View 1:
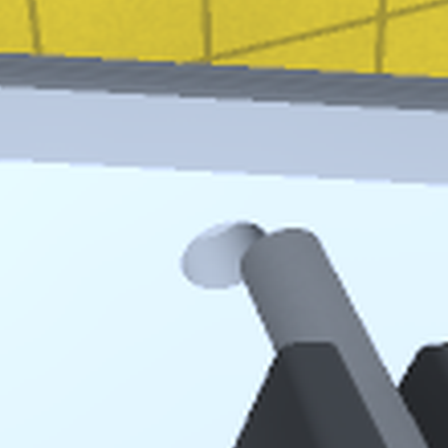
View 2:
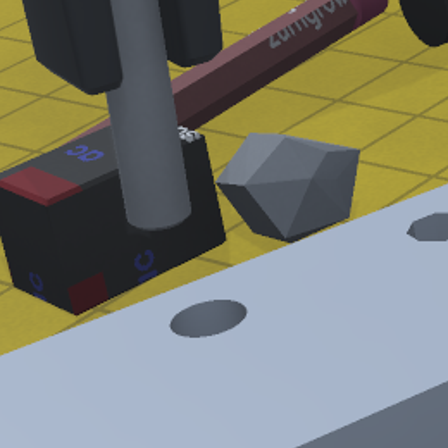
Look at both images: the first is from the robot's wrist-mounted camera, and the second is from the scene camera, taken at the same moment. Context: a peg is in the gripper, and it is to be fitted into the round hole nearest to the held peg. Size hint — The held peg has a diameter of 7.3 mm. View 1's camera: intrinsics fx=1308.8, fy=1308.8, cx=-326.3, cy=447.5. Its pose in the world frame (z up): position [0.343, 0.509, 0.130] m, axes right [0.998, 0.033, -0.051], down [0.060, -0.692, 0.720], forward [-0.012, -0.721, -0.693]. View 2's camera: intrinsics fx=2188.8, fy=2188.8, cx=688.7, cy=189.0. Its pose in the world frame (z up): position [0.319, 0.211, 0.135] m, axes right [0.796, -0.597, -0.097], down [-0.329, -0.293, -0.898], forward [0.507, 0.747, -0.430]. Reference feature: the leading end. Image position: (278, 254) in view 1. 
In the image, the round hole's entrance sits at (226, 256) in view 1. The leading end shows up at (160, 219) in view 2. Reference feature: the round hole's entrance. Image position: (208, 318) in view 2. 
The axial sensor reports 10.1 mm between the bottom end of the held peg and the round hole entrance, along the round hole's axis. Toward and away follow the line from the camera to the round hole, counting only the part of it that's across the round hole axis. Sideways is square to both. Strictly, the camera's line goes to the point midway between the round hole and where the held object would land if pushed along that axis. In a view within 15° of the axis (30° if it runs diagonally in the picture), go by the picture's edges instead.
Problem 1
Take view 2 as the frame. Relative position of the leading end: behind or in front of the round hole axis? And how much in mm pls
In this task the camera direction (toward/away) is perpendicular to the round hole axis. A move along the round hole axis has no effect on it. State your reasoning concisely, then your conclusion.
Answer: View 2: leading end at (160, 219), round hole at (208, 318)
View 1: leading end at (278, 254), round hole at (226, 256)
Let g be the gap along the axis, d the offset away from view 2's camera, and s the offset to the right in view 2
s ≈ -2.9 mm
In view 2 it looks 12.4 mm out along the axis: 0.89 g + 0.45 d = 12.4
In view 1 it looks 4.2 mm across the axis (right is positive): 0.8 d + 0.6 s = 4.2
Solving: g = 10.2 mm, d = 7.4 mm
=> behind, 7.4 mm
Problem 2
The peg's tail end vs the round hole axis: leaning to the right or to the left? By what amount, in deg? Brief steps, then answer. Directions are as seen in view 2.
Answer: Leading end at (160, 219)
20 mm back along its center line: (133, 57)
If it were straight, that would be at (124, 59)
The difference has a component of 9.3 px to the right
At about 9.22 px/mm, that's 9.3 / 9.22 = 1.0 mm
Its tail end leans asin(1.0 / 20) = 3° that way, so its leading end points to the left
=> right, 3°
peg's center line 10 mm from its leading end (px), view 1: (312, 326)
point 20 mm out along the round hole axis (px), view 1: (277, 388)
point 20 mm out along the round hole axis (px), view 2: (174, 160)
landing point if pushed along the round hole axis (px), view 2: (177, 296)
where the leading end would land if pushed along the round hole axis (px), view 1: (250, 191)
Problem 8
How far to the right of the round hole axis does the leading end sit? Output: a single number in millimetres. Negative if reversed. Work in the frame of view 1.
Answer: 4.4
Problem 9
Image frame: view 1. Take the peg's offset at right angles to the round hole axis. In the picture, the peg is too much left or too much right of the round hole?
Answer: Too much right
